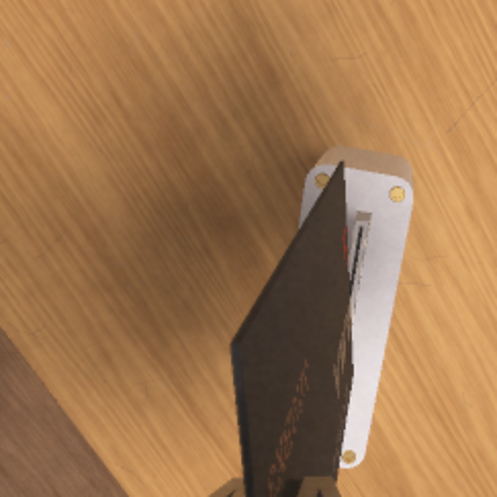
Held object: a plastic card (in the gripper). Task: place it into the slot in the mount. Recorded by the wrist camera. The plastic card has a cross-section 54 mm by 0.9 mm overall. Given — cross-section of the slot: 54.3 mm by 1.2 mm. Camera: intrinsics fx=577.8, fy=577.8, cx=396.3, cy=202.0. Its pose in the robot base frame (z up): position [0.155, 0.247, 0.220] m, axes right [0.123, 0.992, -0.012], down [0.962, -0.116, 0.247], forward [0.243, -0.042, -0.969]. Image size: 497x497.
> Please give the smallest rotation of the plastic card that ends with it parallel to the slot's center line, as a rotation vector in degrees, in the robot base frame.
[0, 0, 0]

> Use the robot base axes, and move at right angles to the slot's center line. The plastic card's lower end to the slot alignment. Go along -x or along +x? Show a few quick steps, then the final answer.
Move right ≈ 2.2 mm, along [0.35, 0.94, 0.00]
Move farther from the camera ≈ 27.6 mm, along [0.94, -0.35, 0.00]
x: 2.2 × 0.35 + 27.6 × 0.94 = 26.7 mm
So: +x

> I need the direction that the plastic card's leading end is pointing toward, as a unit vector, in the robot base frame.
[0.00, 0.00, -1.00]

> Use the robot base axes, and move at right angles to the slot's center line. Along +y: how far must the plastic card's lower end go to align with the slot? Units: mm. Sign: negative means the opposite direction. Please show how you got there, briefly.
Move right ≈ 2.2 mm, along [0.35, 0.94, 0.00]
Move farther from the camera ≈ 27.6 mm, along [0.94, -0.35, 0.00]
y: 2.2 × 0.94 + 27.6 × -0.35 = -7.6 mm
So: -7.6

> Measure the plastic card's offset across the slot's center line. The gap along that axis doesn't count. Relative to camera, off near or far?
Near

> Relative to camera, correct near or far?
Far

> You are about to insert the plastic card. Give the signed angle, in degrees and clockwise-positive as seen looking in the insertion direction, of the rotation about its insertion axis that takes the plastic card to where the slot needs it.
+11°

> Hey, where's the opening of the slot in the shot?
(347, 306)

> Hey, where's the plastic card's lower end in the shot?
(347, 272)

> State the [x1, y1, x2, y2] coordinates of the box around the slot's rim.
[333, 228, 362, 378]

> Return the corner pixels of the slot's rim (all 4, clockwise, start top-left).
(359, 228), (362, 229), (337, 378), (333, 378)

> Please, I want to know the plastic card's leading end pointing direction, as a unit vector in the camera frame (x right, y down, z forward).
[0.01, -0.25, 0.97]

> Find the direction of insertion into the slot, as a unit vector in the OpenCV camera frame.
[0.01, -0.25, 0.97]

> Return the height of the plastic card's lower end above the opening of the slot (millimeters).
41.0

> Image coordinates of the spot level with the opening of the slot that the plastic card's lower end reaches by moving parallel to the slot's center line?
(360, 223)

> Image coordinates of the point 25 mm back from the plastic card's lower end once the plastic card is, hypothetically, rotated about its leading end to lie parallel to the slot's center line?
(335, 319)

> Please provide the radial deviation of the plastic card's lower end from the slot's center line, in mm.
27.7
